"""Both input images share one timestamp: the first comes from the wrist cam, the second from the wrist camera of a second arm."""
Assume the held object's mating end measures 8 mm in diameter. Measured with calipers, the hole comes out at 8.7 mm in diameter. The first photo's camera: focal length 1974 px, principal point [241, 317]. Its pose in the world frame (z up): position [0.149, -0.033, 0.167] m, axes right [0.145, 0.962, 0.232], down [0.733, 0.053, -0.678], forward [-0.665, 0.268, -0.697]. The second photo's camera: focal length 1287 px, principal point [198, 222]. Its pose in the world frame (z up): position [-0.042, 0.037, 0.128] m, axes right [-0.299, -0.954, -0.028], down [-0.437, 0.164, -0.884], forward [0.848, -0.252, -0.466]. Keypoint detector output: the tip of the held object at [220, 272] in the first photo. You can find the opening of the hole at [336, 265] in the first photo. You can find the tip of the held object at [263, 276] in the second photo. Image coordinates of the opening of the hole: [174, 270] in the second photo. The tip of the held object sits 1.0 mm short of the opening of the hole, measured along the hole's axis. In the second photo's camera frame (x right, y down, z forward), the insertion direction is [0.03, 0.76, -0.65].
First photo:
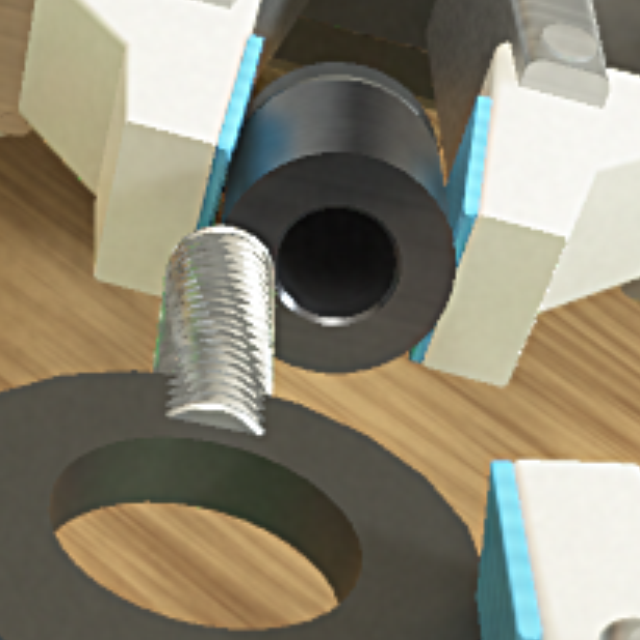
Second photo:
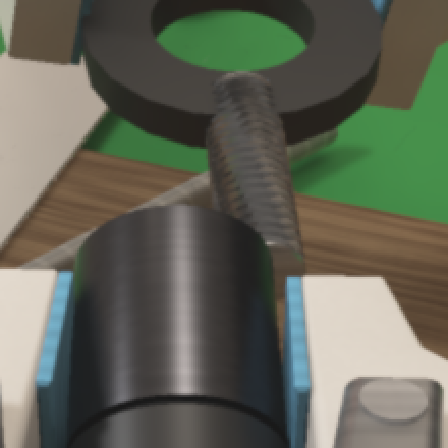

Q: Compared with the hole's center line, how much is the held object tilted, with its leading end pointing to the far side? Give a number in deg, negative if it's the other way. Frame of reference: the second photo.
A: -5
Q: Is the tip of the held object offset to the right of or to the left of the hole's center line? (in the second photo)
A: right
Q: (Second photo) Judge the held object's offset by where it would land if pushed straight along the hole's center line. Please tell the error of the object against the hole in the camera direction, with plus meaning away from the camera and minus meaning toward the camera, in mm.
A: +2.6 mm
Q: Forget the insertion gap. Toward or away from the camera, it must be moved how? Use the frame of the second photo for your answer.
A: Toward the camera
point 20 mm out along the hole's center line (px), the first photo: [338, 382]
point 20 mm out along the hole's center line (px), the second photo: [170, 110]
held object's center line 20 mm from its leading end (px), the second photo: [244, 131]
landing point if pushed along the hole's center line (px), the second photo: [264, 284]
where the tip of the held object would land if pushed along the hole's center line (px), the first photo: [221, 267]
